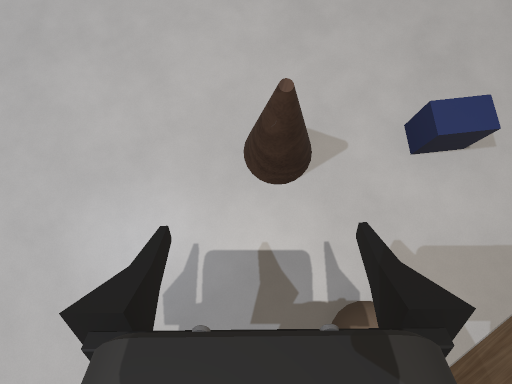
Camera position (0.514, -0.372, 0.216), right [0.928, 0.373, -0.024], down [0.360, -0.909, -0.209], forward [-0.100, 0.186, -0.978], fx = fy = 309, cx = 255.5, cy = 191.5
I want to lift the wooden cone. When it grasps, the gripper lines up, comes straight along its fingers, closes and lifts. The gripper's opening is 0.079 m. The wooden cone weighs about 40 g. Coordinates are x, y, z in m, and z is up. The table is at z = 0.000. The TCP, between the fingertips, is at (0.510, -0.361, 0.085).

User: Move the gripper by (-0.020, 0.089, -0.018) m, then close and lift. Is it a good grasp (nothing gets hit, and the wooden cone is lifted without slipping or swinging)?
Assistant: Yes

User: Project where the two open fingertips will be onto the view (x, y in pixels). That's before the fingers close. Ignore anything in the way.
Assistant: (216, 68) and (363, 64)
